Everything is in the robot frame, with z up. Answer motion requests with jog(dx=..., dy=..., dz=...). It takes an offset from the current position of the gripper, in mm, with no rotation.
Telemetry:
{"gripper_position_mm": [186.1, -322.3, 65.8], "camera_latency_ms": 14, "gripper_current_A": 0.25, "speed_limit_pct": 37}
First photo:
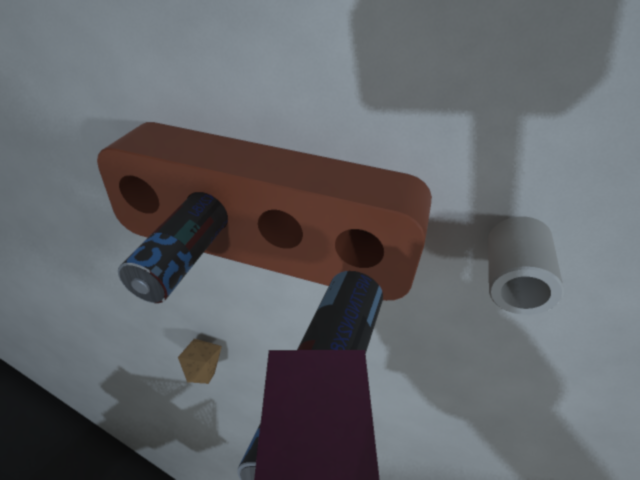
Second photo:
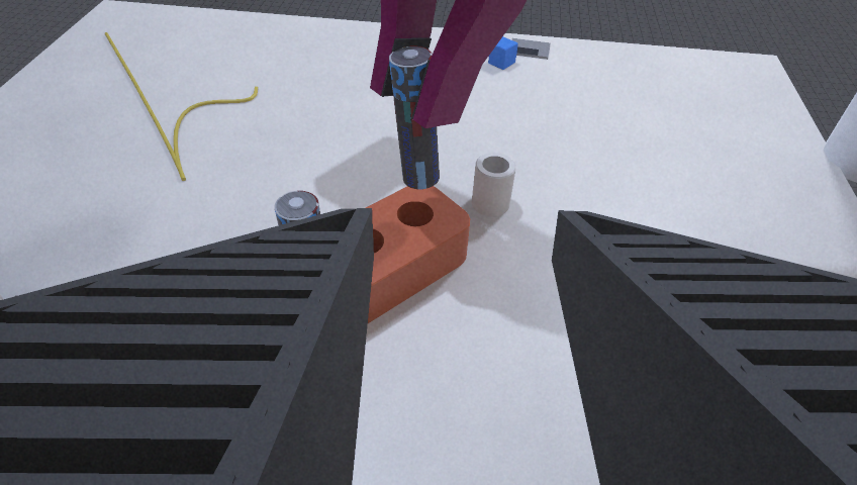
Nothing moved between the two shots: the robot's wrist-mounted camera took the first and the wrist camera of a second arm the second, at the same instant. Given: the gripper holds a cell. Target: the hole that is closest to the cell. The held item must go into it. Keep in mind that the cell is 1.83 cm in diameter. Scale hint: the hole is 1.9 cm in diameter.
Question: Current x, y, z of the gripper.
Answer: [186.1, -322.3, 65.8]
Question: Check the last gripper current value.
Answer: 0.25 A
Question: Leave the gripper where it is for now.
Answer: jog(dx=0.0, dy=0.0, dz=0.0)
